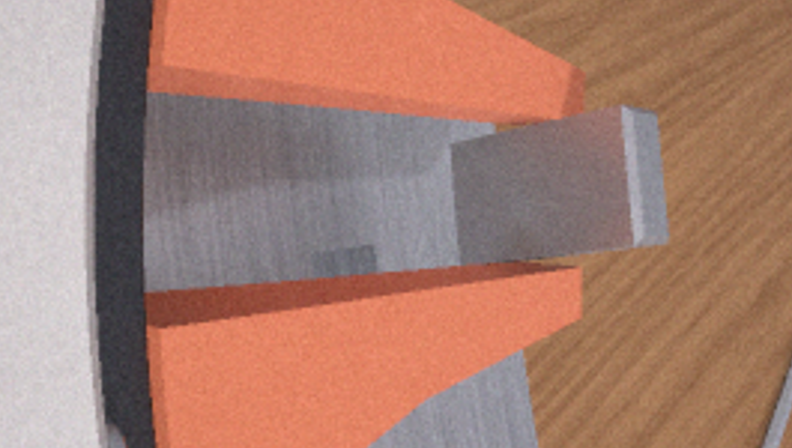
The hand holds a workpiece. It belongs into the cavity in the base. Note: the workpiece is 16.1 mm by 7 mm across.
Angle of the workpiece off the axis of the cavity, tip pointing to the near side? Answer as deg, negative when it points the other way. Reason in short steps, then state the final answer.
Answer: If it were straight, the workpiece would be seen about 42° from end-on
It's seen about 46° from end-on
Its tail end leans 46 - 42 = 4° to the far side, so its tip points to the near side
Answer: 4

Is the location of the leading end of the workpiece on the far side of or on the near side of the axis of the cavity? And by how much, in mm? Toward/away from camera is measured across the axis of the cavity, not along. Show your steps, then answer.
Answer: Tip at [468, 206], cavity at [353, 320]
Gap along the axis ≈ 15.5 mm
Pushed straight in, it lands at [399, 213]
Its miss has a component of 50.7 px to the far side
Scale that way ≈ 5.55 px/mm
Offset = 50.7 / 5.55 = 9.1 mm
Answer: Far side, 9.1 mm

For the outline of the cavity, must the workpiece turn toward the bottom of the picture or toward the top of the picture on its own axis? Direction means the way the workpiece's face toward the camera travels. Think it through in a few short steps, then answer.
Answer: Across its tip, its midline runs from [464, 153] to [473, 259]
Matched to the cavity, that would run from [460, 153] to [476, 258]
So it's rolled about 6° toward the top of the picture
Answer: Down

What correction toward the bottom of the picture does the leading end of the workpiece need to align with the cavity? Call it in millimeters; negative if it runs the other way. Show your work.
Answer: Tip at [468, 206], cavity at [353, 320]
Gap along the axis ≈ 15.5 mm
Pushed straight in, it lands at [399, 213]
Its miss has a component of 105.8 px toward the top of the picture
Scale that way ≈ 7.09 px/mm
Offset = 105.8 / 7.09 = 14.9 mm
Answer: 14.9

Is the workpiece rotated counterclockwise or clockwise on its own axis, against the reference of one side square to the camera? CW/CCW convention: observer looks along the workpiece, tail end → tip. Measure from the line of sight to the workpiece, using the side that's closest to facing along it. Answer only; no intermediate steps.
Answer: Clockwise
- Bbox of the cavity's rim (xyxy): [311, 243, 395, 400]
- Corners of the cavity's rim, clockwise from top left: [311, 253], [374, 243], [395, 382], [334, 400]
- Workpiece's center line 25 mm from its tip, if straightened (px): [610, 191]
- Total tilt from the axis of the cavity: 5°
